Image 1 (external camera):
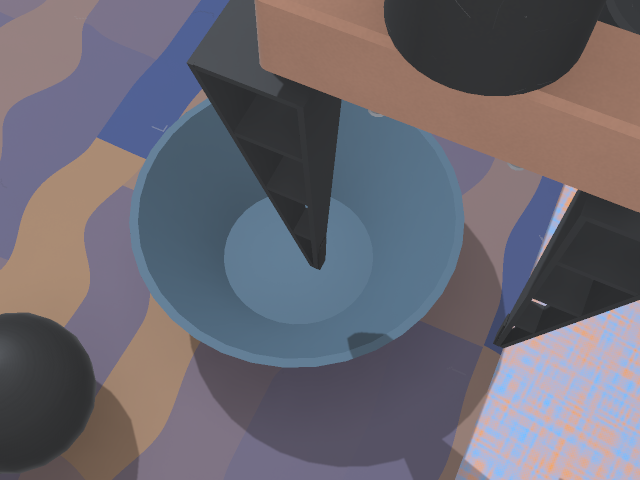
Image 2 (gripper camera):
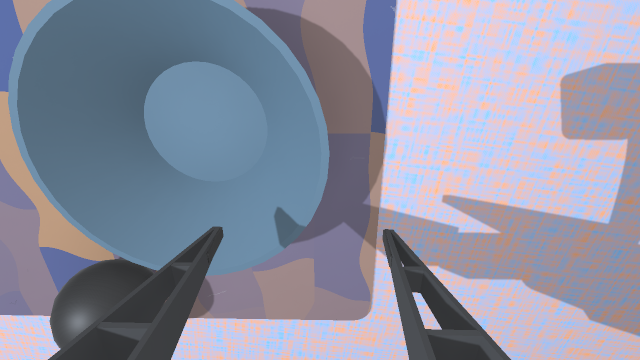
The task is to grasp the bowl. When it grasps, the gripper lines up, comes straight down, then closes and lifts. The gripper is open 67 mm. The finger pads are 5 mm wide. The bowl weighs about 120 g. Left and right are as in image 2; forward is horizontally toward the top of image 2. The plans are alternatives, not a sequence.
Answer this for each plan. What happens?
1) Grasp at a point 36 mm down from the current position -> It swings in the fingers, since they grip too far from its center of mass.
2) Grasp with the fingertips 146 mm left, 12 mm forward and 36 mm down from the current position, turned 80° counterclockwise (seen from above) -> The fingers miss it, and close on air.
